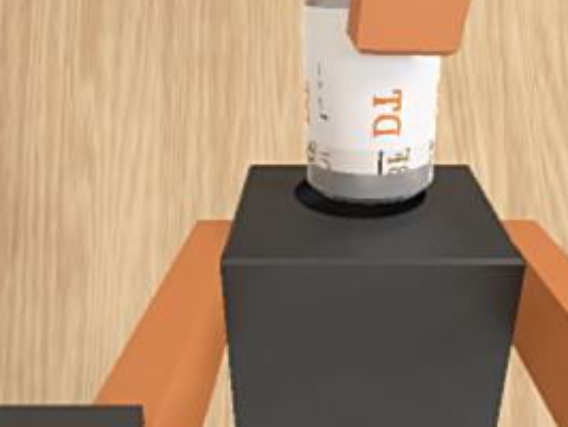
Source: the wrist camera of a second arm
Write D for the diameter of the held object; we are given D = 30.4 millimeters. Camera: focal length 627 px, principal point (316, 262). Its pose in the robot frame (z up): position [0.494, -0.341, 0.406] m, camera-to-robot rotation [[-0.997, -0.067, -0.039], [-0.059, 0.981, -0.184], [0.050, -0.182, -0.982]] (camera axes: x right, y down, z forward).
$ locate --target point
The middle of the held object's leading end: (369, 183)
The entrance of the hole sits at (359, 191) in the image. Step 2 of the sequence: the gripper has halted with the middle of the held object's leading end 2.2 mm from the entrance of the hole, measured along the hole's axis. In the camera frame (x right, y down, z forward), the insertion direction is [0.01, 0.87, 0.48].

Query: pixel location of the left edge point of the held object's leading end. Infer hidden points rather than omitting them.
(316, 182)
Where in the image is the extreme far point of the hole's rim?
(360, 168)
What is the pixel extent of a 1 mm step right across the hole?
4.0
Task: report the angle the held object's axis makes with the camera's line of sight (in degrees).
69°
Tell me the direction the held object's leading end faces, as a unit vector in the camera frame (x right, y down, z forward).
[0.03, 0.88, 0.47]
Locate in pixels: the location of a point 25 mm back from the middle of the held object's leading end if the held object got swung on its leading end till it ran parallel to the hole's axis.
(373, 80)
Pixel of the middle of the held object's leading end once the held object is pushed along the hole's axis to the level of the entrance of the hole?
(368, 191)
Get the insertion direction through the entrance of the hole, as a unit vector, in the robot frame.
[-0.08, 0.77, -0.63]
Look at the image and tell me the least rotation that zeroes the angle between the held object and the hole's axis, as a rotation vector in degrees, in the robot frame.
[-1, -1, -1]
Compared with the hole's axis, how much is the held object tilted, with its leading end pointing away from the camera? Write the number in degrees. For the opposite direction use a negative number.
-1
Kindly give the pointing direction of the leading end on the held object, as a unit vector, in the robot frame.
[-0.10, 0.78, -0.62]
